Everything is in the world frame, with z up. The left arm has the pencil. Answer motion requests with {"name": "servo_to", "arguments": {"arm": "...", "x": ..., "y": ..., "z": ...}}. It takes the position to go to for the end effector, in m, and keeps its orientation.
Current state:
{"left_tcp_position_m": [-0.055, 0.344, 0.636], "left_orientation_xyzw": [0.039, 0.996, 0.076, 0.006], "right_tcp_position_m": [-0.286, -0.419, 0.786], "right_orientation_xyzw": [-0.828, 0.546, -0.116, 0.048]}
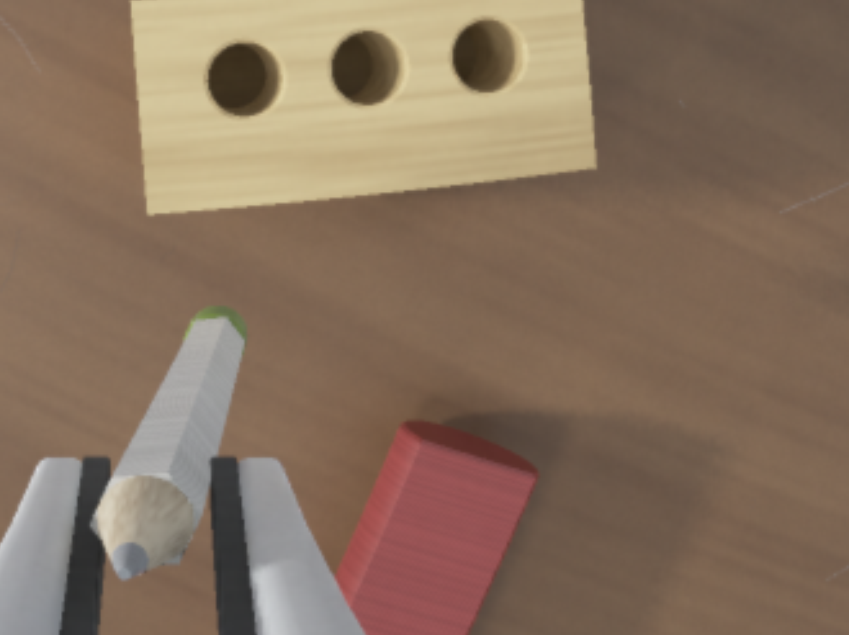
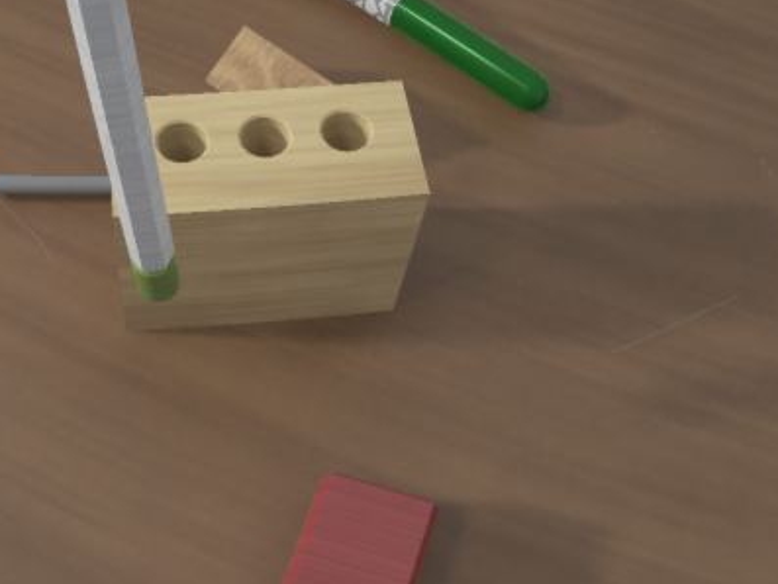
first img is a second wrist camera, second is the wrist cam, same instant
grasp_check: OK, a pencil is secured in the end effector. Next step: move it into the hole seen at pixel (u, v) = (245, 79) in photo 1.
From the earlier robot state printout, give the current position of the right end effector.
[-0.286, -0.419, 0.786]

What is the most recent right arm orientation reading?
[-0.828, 0.546, -0.116, 0.048]
